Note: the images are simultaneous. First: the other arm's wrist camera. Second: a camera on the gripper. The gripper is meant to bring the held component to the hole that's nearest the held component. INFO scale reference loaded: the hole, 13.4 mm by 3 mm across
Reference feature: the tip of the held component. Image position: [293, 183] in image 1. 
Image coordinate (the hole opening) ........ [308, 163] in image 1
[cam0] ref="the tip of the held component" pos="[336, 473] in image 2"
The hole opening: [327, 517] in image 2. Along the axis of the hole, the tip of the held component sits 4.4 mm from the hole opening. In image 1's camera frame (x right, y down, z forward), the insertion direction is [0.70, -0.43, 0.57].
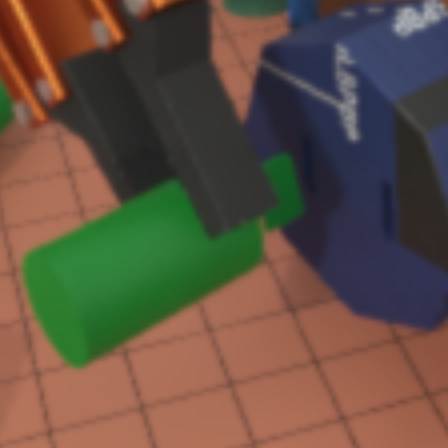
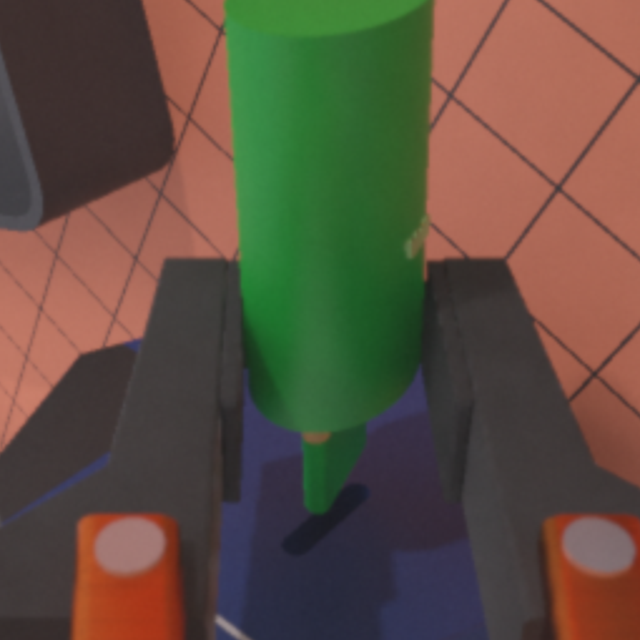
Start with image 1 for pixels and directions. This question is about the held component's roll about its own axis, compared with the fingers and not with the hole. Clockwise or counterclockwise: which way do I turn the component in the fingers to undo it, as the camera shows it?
counterclockwise

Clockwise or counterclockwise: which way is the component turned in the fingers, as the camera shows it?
clockwise

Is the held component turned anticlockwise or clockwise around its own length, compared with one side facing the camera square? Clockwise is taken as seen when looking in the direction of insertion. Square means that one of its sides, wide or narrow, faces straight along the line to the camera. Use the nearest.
Clockwise

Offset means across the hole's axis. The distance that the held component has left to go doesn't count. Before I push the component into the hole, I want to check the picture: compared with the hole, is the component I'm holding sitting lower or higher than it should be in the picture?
lower

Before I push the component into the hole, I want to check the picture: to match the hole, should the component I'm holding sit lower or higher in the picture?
higher

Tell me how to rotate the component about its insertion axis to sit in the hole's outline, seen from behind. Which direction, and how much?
Clockwise, 16 degrees

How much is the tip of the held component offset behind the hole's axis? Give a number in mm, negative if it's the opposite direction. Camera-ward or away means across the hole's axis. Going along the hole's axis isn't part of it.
+0.9

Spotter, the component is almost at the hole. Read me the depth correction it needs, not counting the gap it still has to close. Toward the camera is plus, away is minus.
+0.9 mm

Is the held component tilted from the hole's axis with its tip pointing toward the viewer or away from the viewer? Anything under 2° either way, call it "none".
Away

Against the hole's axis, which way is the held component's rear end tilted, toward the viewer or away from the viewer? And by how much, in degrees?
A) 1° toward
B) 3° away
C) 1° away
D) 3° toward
D
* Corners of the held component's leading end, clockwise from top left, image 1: [281, 153], [290, 155], [305, 213], [296, 211]
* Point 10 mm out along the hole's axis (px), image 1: [267, 185]
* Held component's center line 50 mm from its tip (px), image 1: [71, 302]
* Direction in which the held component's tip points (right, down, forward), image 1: [0.67, -0.42, 0.62]
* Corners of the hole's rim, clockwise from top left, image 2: [276, 545], [353, 479], [375, 492], [298, 560]
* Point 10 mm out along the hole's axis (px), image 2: [331, 447]
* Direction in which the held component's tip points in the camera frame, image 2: [0.04, 0.86, 0.51]
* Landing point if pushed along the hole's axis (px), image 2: [334, 504]
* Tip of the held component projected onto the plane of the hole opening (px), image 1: [311, 174]
